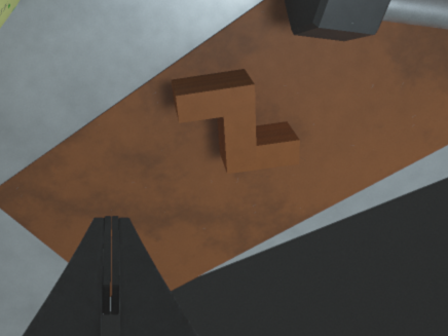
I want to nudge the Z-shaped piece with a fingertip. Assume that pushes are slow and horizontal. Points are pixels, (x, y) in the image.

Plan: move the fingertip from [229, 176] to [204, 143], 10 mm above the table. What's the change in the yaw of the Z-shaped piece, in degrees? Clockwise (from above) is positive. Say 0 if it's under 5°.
22
